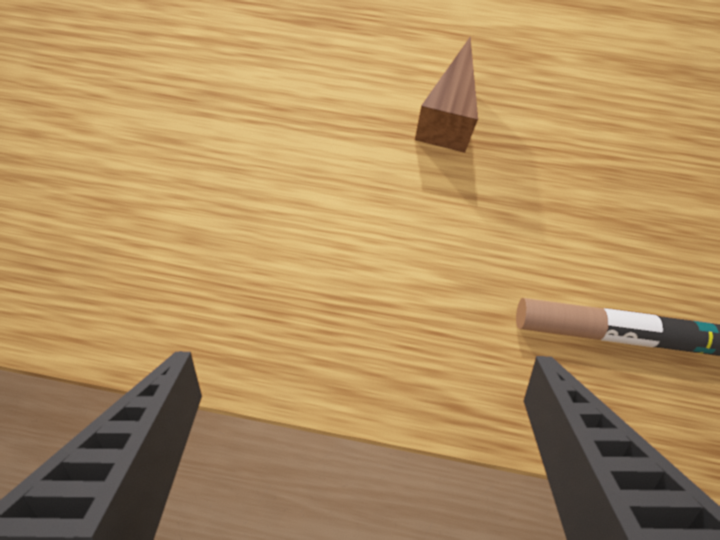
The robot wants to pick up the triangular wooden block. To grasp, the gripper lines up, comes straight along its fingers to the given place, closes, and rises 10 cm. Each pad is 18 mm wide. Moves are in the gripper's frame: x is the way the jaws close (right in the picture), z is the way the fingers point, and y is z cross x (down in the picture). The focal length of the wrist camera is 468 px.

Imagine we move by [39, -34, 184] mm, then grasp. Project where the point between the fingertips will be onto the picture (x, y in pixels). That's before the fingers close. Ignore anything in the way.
[432, 100]

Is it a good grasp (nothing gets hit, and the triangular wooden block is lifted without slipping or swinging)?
Yes.

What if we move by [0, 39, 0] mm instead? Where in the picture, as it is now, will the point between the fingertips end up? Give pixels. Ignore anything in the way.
[361, 461]

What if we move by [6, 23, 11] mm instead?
[381, 402]
